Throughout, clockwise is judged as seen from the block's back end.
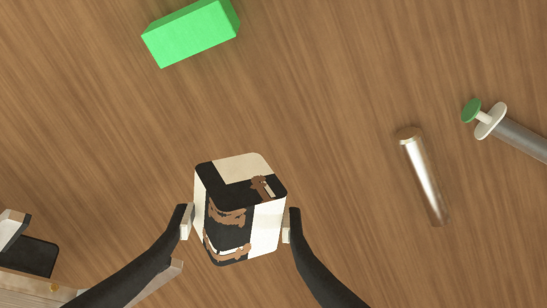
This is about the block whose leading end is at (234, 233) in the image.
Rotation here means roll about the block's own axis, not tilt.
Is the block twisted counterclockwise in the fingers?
Yes
